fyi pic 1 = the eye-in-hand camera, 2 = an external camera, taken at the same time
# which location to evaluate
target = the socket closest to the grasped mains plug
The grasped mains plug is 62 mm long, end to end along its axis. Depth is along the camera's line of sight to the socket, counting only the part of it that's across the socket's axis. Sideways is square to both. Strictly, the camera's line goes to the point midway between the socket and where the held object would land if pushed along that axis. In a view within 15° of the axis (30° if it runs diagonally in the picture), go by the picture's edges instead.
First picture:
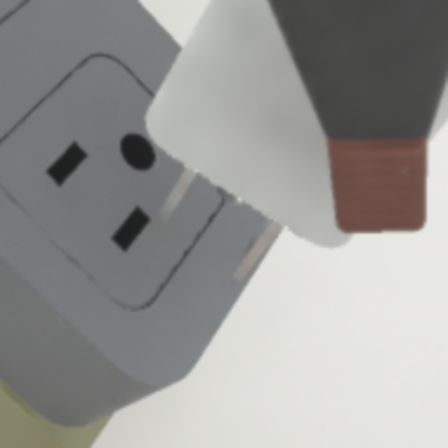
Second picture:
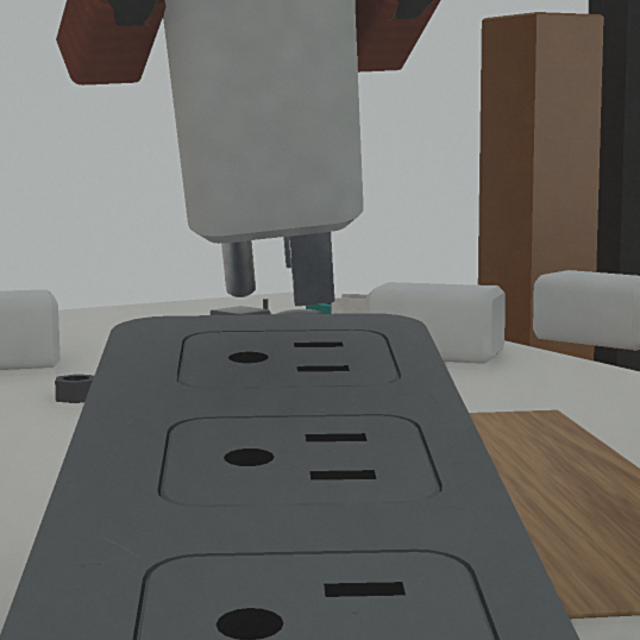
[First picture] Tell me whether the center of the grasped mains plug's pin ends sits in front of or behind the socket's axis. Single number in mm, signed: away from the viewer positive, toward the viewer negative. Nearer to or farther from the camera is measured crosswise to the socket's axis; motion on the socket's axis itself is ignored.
3.8
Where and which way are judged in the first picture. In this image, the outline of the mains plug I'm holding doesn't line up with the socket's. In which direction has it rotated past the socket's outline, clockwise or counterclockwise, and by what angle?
Counterclockwise, 3.9°.
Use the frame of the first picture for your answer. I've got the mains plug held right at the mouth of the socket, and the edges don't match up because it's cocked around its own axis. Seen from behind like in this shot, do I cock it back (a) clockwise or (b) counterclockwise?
a
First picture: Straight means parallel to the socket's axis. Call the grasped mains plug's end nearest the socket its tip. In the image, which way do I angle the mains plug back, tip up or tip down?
Tip up
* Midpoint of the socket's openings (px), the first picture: (117, 175)
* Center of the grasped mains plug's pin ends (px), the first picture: (216, 217)
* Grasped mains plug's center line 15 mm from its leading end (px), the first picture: (262, 150)
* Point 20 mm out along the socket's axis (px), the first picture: (195, 112)
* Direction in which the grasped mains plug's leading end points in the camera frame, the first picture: [-0.51, 0.68, 0.53]
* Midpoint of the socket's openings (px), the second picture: (287, 356)
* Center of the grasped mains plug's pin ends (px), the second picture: (277, 287)
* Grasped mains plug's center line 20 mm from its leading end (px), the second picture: (268, 173)
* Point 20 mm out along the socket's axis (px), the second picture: (286, 227)
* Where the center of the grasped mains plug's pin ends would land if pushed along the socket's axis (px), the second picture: (278, 332)
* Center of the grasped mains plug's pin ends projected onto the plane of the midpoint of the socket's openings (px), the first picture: (186, 237)
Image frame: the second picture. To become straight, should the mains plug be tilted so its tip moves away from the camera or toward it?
It should be tilted so its tip moves toward the camera.
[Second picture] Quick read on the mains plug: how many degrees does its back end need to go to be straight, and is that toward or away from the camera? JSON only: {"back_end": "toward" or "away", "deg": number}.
{"back_end": "away", "deg": 15.3}
